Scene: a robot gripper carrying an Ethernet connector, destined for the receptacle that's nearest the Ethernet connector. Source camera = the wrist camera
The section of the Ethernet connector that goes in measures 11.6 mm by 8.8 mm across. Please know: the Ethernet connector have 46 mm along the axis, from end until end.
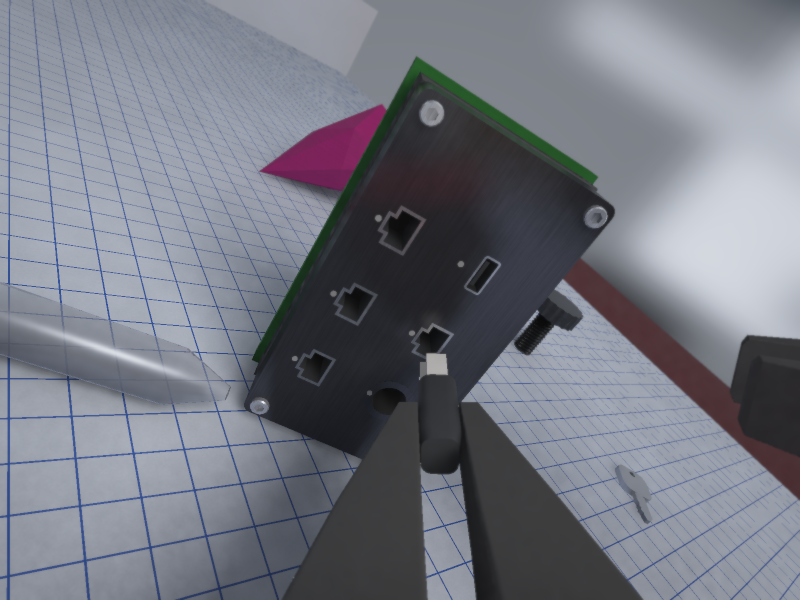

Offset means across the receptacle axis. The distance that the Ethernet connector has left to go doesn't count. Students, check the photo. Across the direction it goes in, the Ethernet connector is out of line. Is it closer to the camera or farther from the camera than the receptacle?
Farther

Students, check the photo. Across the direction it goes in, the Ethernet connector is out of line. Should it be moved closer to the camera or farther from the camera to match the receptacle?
Closer

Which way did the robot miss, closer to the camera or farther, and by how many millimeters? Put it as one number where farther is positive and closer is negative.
+6.9 mm

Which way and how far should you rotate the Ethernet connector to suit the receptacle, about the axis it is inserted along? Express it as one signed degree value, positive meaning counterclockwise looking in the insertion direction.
-31°

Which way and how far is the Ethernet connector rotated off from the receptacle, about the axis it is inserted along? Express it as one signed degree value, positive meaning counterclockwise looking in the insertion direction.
+31°

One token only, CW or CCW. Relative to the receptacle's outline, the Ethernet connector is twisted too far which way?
CCW

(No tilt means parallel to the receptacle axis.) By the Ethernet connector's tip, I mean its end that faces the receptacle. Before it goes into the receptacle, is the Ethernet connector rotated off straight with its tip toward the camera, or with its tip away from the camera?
It's rotated with its tip away from the camera.

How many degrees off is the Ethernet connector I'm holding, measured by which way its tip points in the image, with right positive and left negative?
2°

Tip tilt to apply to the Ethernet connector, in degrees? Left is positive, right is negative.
+2°
